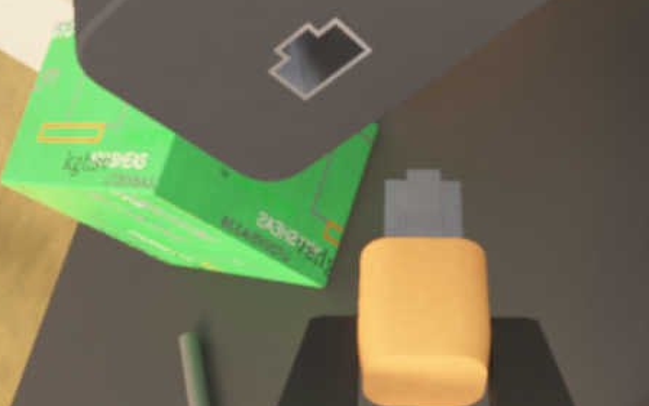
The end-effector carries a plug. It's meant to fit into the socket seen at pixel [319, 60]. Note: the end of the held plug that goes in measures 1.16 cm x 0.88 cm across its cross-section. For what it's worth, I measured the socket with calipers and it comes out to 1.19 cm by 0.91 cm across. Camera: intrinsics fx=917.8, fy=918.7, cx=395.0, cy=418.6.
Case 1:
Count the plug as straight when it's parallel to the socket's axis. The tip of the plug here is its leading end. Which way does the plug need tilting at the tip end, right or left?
Left
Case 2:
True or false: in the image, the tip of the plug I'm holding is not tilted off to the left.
True
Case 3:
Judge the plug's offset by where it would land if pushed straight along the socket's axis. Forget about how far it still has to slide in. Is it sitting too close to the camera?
No
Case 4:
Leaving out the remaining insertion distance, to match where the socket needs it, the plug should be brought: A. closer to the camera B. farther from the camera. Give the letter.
A
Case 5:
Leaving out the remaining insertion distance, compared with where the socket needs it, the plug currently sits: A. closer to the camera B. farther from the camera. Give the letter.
B
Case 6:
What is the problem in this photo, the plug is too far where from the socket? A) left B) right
B
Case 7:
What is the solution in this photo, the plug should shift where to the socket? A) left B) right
A
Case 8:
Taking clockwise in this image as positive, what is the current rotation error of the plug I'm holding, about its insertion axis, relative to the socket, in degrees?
+38°
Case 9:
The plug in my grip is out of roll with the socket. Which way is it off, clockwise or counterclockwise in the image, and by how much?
Clockwise, by 38°.
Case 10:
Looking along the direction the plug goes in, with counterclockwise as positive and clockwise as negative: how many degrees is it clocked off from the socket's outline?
-38°
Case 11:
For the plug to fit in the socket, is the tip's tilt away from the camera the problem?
Yes
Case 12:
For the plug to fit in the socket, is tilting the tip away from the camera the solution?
No
